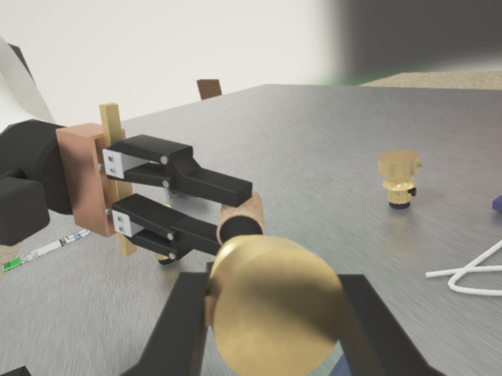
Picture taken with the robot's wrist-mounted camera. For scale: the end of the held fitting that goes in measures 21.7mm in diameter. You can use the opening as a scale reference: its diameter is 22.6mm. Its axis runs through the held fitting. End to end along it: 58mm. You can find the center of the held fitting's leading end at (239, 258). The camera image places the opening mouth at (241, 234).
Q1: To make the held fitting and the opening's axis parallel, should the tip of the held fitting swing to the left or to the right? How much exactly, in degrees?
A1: right, 13°

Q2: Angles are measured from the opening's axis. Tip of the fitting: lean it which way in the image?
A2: Right

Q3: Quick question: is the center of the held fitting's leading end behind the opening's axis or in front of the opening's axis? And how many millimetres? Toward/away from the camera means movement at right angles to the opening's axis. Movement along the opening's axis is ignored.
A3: in front, 5.7 mm

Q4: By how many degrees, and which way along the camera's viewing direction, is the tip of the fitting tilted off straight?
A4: 19° away from the camera

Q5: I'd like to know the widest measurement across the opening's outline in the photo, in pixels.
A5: 41 px

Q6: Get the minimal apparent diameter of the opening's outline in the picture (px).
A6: 35 px

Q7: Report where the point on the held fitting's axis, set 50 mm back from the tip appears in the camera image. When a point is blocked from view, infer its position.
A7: (274, 305)

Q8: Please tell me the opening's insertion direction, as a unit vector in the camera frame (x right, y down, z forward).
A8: [0.00, -0.38, 0.92]

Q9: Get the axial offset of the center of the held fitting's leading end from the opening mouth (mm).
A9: 29.7 mm

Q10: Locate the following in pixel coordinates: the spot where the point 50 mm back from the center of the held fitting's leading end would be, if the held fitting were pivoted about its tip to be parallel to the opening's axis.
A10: (235, 352)

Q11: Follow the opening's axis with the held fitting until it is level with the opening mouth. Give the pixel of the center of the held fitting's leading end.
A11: (241, 225)
